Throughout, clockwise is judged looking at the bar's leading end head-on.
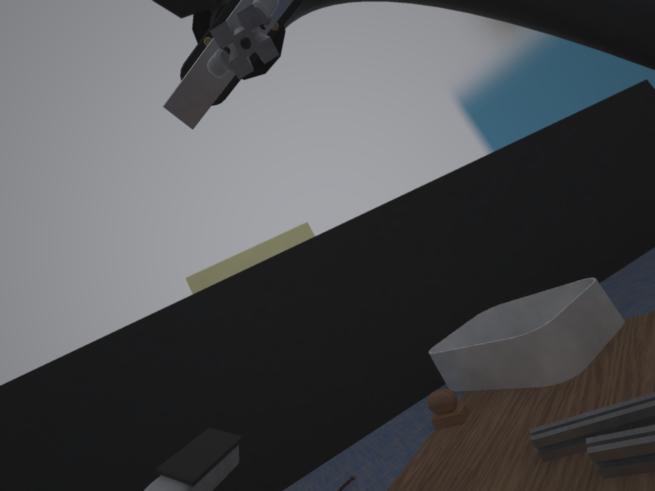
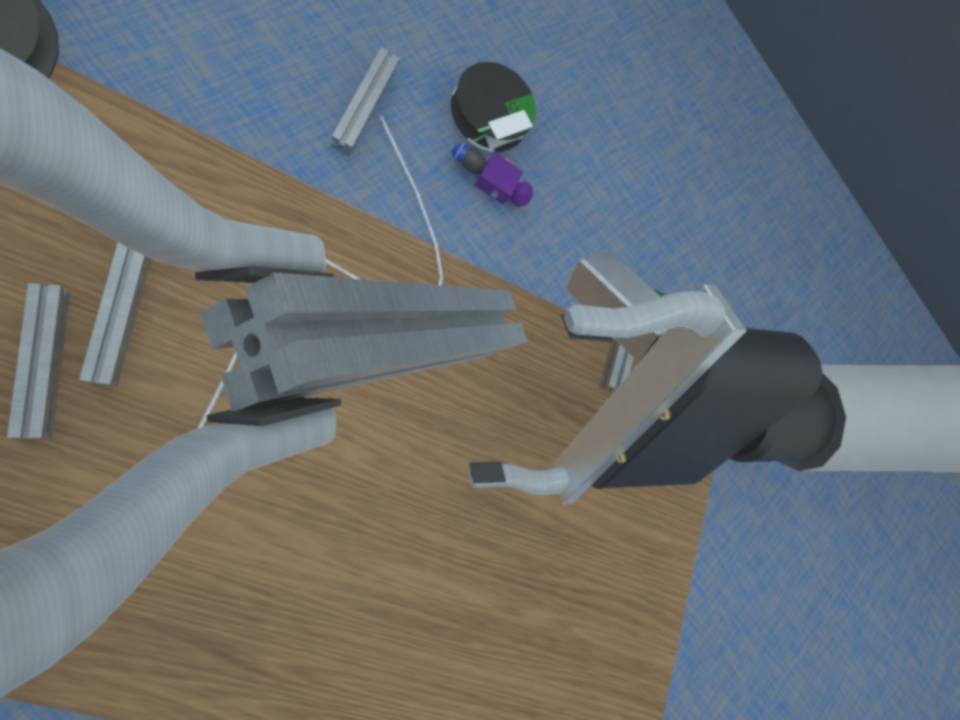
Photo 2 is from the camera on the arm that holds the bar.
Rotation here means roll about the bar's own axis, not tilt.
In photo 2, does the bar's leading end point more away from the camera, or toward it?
Away
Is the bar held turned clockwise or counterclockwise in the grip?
Clockwise
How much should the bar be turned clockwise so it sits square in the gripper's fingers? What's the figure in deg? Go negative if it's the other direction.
-18
